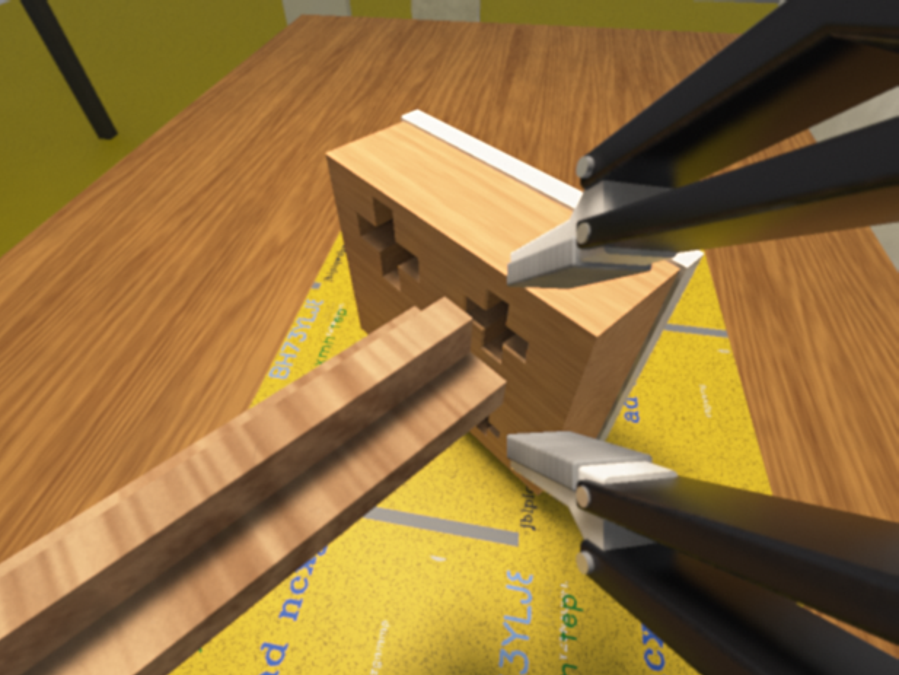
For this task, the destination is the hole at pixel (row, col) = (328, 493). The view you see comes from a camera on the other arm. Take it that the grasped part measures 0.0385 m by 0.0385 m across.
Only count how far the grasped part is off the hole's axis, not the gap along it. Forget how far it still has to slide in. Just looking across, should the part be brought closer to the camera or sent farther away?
farther away
